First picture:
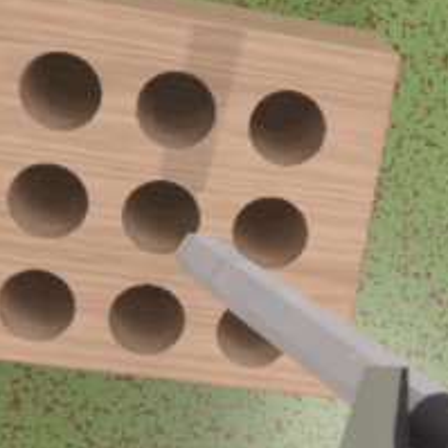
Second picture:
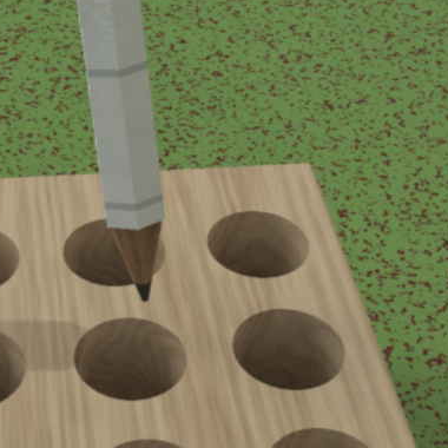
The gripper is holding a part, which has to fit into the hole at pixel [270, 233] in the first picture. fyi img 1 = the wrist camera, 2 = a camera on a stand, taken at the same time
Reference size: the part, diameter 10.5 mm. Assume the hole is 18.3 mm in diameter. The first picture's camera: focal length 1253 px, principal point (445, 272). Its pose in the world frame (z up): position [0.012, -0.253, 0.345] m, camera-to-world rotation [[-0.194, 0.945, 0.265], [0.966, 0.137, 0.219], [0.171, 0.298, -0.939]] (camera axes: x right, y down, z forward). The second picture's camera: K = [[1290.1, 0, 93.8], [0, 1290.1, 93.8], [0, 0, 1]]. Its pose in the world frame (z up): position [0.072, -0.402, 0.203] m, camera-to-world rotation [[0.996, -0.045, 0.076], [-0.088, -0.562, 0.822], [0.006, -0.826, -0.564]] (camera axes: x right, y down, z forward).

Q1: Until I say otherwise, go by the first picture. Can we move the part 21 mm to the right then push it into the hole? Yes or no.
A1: No. Swing the part's tail end 18 degrees to the left and 3 degrees away from the viewer, pivoting on its leading end. Then make that move, and push it straight in.
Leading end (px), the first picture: (178, 240)
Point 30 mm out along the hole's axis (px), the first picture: (275, 269)
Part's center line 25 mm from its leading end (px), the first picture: (211, 264)
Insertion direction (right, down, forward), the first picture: [-0.17, -0.30, 0.94]
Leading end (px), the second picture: (145, 300)
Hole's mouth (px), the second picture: (114, 251)
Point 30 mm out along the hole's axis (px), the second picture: (116, 114)
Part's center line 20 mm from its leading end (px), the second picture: (131, 185)
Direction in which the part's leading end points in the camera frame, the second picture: [0.12, 0.94, 0.30]
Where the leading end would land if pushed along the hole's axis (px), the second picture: (143, 335)
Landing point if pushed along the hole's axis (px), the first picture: (179, 231)
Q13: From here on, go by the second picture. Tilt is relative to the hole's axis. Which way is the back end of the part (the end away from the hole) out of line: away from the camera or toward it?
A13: Away from the camera
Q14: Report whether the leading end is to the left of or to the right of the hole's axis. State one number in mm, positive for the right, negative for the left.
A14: +6
